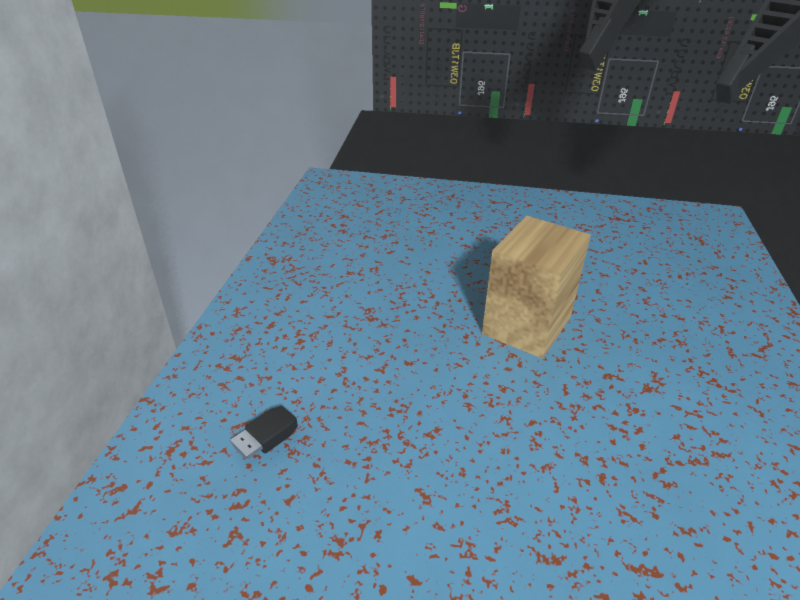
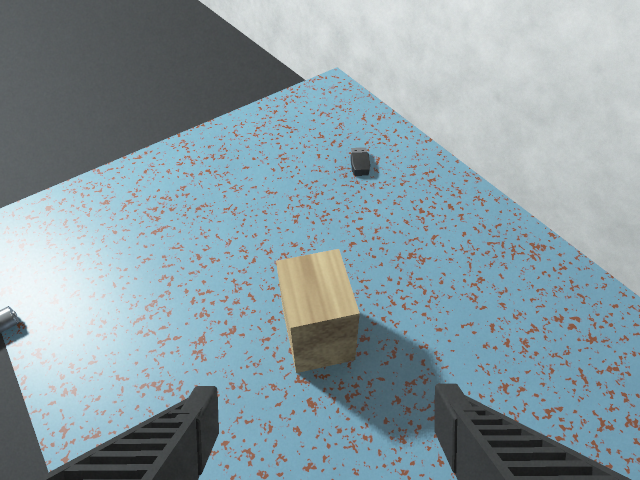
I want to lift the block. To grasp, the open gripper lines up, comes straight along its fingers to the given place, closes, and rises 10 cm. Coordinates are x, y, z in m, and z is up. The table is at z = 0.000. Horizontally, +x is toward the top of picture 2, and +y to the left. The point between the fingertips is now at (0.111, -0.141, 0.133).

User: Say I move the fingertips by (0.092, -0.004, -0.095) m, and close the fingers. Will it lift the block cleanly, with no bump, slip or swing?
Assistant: Yes

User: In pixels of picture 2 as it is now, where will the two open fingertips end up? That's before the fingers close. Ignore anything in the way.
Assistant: (269, 316) and (393, 315)

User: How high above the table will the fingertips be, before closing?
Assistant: 0.038 m

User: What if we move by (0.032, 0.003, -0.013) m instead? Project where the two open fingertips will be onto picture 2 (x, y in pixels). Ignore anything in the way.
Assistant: (226, 345) and (410, 343)

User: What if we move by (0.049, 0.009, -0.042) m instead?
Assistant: (228, 340) and (387, 338)

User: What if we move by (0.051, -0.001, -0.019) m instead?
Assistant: (241, 313) and (412, 311)

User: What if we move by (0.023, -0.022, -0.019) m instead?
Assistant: (287, 370) and (472, 368)

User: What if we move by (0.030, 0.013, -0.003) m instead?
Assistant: (197, 338) and (389, 336)

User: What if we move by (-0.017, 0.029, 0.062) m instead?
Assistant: (41, 390) and (365, 387)

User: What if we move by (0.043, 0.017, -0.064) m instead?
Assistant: (217, 372) and (367, 370)
